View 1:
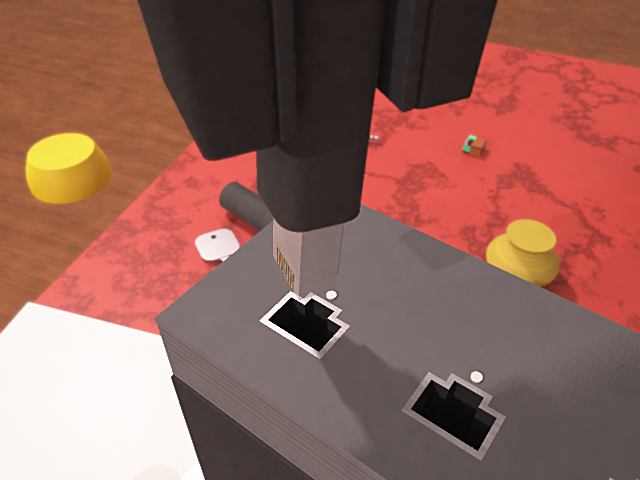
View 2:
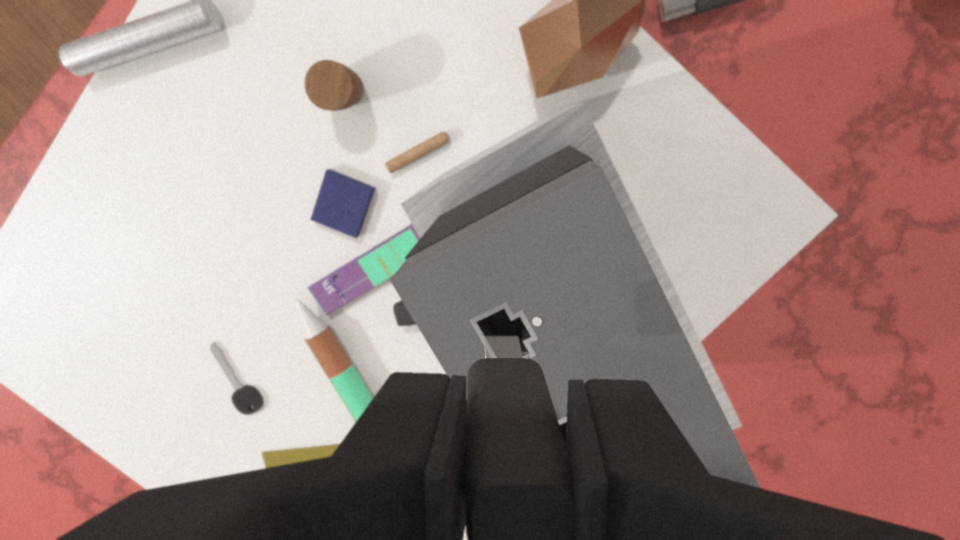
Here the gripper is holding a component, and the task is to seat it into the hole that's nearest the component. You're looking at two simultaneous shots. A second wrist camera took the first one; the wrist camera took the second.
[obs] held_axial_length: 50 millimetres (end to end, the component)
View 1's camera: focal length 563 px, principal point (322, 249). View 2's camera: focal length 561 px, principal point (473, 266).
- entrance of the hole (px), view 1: (304, 323)
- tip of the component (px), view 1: (303, 273)
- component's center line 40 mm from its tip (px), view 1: (316, 37)
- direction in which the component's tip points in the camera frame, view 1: [-0.06, 0.76, 0.65]
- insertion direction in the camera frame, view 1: [-0.01, 0.71, 0.70]
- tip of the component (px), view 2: (500, 363)
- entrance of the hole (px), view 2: (502, 337)
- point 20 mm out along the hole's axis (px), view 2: (499, 377)
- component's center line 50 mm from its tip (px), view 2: (522, 532)
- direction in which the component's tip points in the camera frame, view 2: [0.00, -0.22, 0.98]
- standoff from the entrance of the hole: 13.7 mm
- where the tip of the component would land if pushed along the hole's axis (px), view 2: (502, 337)
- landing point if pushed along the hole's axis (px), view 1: (304, 323)
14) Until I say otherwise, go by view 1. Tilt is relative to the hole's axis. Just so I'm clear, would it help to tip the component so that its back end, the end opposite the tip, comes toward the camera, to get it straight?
Yes
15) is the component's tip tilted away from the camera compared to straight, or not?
no
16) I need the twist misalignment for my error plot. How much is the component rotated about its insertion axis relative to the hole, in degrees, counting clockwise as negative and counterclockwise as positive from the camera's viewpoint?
-28.9°
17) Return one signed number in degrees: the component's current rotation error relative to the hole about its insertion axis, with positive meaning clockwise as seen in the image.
28.9
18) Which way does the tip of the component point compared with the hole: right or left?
Left
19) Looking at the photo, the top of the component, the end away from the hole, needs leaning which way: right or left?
left
